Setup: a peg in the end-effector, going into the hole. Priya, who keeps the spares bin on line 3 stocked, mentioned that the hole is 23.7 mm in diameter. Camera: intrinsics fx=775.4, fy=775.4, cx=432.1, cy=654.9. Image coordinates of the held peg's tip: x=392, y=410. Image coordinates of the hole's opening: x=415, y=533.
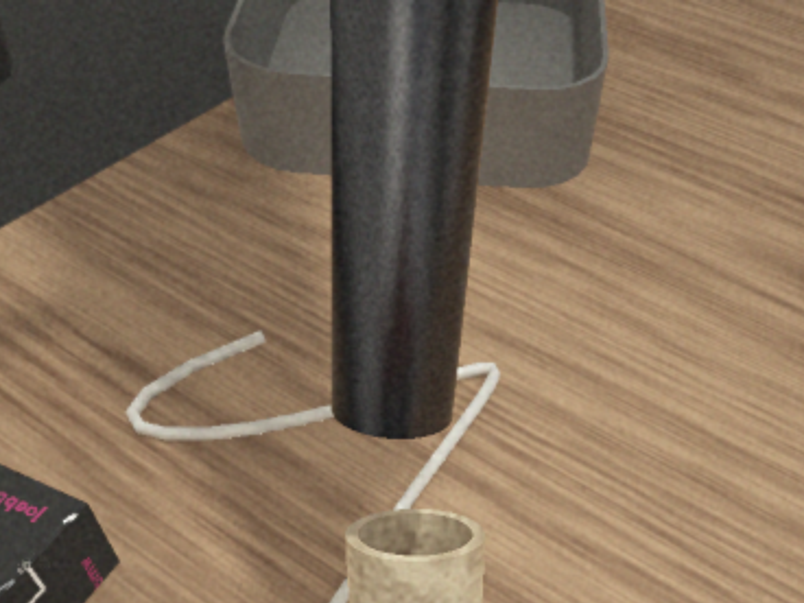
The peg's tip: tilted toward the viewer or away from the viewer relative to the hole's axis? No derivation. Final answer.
away
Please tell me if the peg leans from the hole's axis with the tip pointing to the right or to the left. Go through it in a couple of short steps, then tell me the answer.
Tip at x=392, y=410
50 mm back along its center line: x=410, y=77
If it were straight, that would be at x=387, y=76
The difference has a component of 23.4 px to the right
At about 6.79 px/mm, that's 23.4 / 6.79 = 3.4 mm
Its back end leans asin(3.4 / 50) = 4° that way, so its tip points to the left
=> left
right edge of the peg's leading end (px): x=452, y=415
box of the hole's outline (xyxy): [358, 512, 472, 556]
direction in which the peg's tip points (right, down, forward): [-0.09, 0.74, 0.67]
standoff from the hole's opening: 25.5 mm
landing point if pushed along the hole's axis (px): x=394, y=539
